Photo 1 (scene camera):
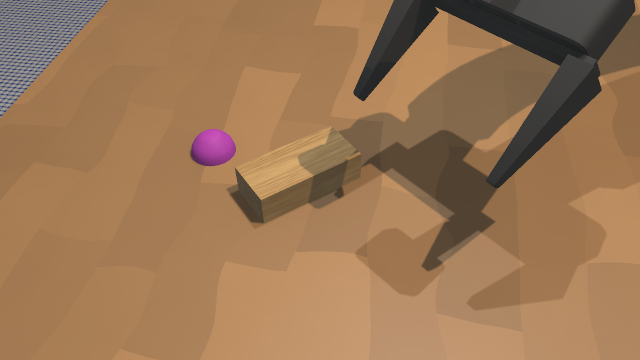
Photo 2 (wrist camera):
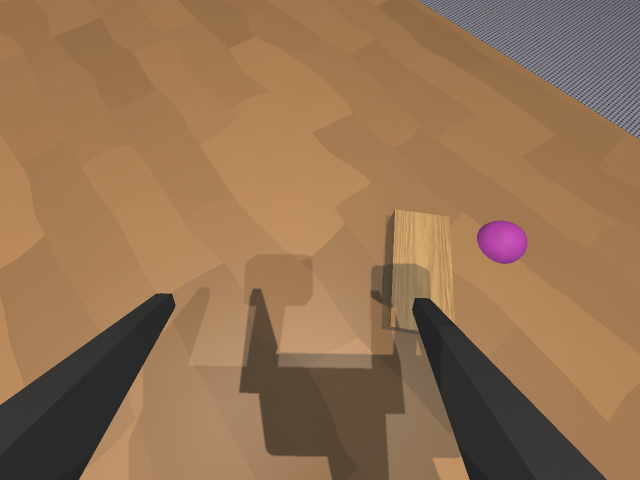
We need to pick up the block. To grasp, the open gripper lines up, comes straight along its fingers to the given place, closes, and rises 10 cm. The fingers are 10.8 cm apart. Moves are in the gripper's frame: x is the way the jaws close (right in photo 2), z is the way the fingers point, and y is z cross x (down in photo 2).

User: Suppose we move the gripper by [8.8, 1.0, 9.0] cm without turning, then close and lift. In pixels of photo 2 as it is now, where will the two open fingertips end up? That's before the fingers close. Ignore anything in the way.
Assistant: [348, 233] and [486, 236]

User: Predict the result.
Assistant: It's held firmly, and lifts cleanly.
